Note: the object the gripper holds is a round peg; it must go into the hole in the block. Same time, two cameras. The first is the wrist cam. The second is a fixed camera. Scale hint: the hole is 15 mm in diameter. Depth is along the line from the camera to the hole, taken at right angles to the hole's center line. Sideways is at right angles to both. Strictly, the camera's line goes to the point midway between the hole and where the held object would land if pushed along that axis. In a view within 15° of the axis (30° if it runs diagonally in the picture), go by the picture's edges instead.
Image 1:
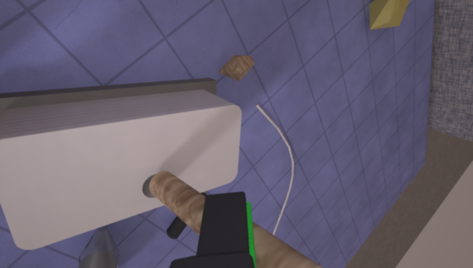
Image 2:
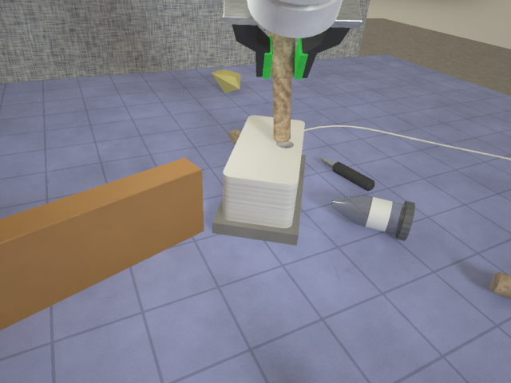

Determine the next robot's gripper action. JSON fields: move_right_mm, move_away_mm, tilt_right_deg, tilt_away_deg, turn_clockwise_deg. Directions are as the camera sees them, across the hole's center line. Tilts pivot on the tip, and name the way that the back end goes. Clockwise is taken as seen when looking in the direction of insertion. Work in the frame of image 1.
{"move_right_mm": -2.9, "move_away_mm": 1.9, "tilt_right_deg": -9, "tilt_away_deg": 2, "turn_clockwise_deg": 0}
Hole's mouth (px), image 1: [156, 185]
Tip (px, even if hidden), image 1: [160, 182]
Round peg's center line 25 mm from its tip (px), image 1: [185, 201]
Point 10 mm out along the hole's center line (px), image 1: [162, 195]
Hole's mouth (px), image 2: [285, 144]
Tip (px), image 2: [281, 140]
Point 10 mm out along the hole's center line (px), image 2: [286, 133]
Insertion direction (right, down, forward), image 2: [-0.05, 0.83, 0.56]
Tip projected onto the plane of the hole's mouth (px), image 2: [281, 142]
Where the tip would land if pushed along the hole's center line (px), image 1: [159, 180]
